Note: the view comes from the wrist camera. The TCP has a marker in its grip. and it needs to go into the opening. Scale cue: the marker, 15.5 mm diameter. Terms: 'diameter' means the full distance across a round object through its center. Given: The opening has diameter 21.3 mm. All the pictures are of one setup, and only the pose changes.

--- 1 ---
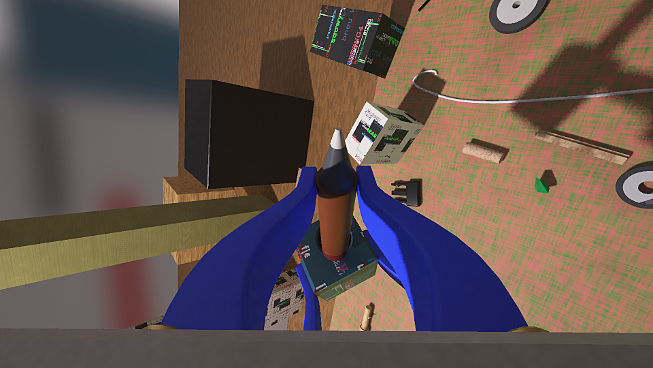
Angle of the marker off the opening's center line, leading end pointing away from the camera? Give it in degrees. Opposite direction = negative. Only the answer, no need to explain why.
-3

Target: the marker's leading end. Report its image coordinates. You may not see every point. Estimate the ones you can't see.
[334, 248]

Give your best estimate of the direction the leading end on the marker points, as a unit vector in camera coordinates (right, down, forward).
[0.02, 0.56, 0.83]

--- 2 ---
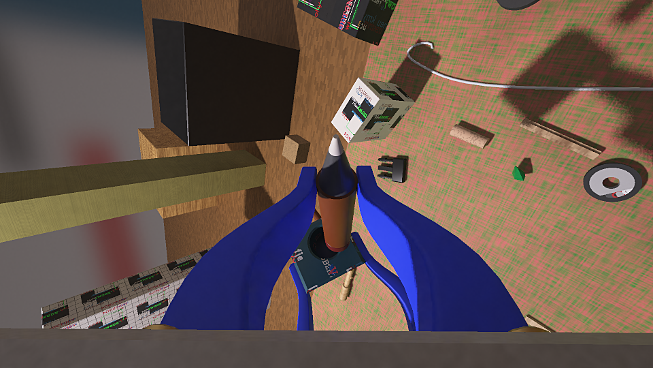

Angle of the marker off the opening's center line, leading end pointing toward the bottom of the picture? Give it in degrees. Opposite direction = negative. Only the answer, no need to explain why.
11

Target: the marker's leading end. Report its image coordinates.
[337, 239]

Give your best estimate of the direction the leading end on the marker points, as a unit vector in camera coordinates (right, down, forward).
[0.04, 0.49, 0.87]

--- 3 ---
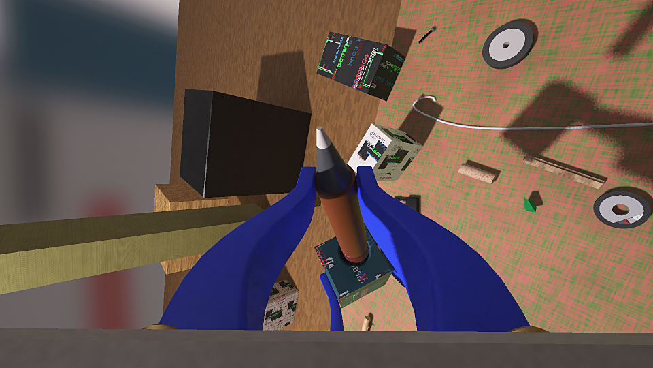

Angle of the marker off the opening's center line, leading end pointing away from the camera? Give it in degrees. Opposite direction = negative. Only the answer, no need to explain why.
-4

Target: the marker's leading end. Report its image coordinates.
[355, 250]

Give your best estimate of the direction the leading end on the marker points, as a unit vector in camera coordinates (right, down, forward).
[0.20, 0.57, 0.80]

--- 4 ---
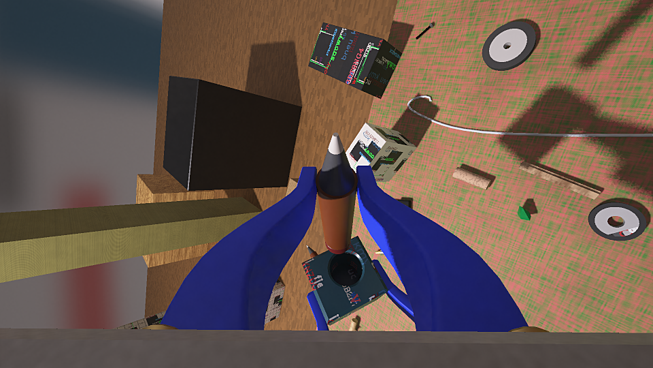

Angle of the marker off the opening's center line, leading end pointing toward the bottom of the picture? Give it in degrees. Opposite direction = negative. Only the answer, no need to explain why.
1

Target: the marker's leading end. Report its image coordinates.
[337, 241]

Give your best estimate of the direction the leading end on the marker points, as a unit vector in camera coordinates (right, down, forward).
[0.04, 0.51, 0.86]

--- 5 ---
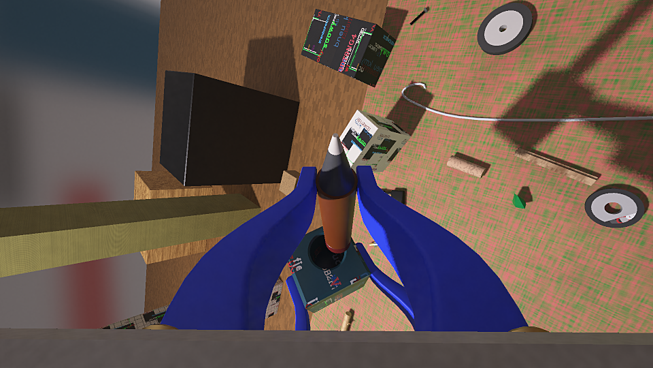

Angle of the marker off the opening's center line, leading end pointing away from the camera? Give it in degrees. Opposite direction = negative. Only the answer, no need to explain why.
-1

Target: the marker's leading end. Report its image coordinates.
[338, 241]

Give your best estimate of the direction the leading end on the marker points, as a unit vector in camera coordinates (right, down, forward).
[0.05, 0.50, 0.86]

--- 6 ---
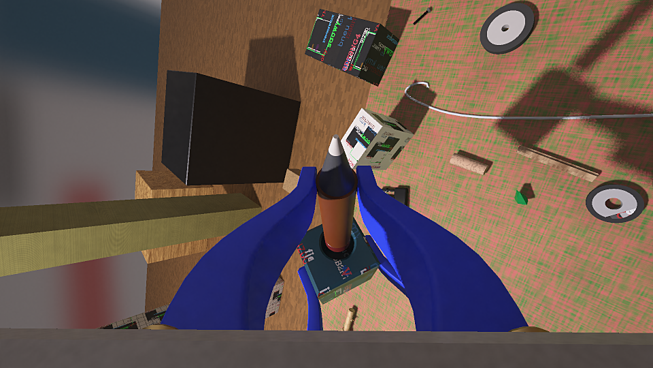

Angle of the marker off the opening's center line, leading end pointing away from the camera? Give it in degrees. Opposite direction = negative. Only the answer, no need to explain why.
0

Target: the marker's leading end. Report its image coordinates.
[337, 239]

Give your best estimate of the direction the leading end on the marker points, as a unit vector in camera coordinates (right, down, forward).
[0.04, 0.49, 0.87]

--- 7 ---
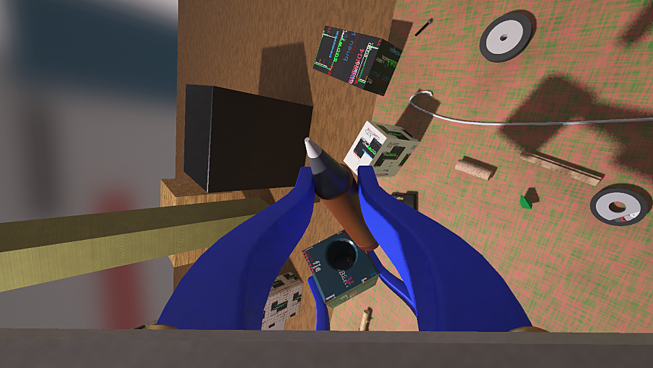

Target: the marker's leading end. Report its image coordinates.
[368, 238]

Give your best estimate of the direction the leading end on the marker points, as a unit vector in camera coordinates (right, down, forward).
[0.32, 0.47, 0.82]

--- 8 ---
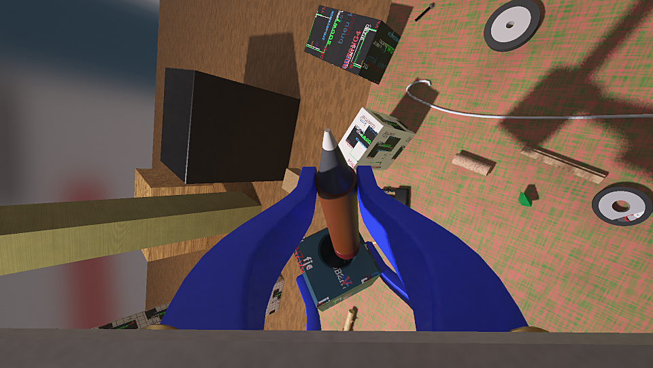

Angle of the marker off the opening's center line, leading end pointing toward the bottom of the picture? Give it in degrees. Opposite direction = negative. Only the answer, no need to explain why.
5

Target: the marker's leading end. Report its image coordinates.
[346, 247]

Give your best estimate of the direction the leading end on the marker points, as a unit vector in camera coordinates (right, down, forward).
[0.12, 0.55, 0.83]
